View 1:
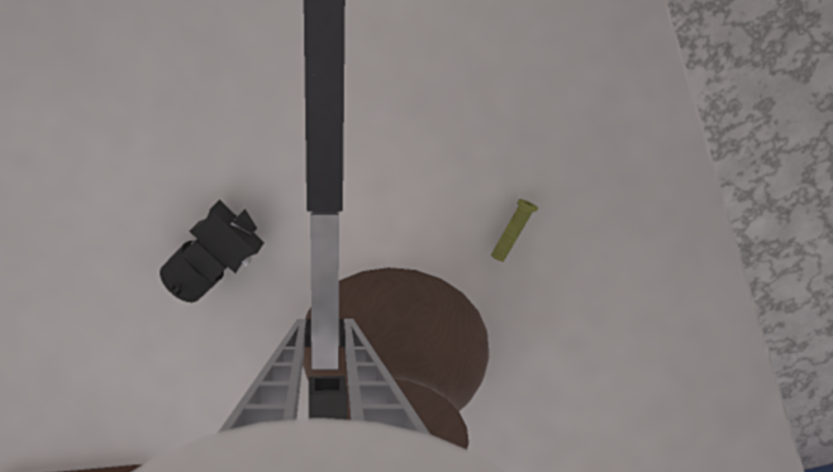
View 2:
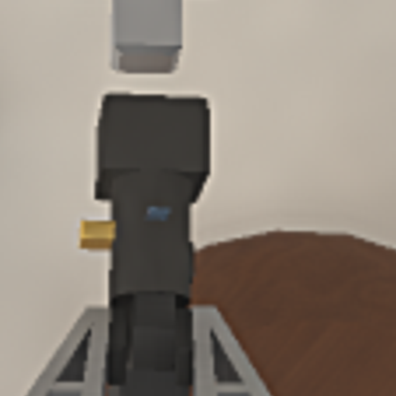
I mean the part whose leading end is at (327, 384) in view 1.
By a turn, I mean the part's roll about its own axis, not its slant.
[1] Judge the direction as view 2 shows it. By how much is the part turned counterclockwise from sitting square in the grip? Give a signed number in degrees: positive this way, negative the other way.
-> -6.4

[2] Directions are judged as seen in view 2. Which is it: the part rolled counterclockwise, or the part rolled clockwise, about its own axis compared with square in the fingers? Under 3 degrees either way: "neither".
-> clockwise
